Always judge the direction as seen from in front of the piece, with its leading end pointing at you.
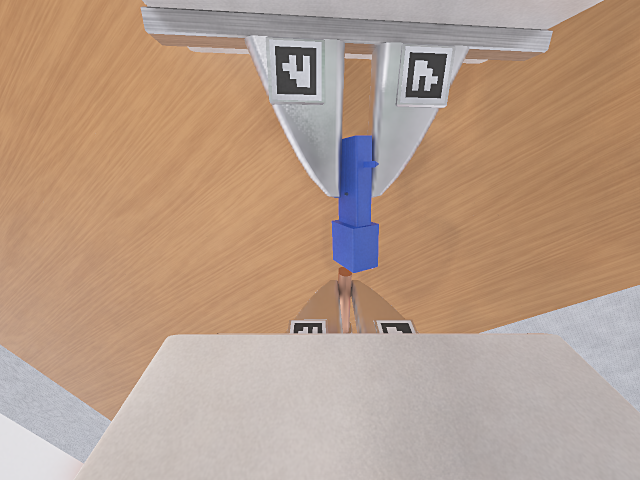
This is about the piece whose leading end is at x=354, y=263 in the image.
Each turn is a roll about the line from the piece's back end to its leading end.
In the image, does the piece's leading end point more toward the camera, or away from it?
away
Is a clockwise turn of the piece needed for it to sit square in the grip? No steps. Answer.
no
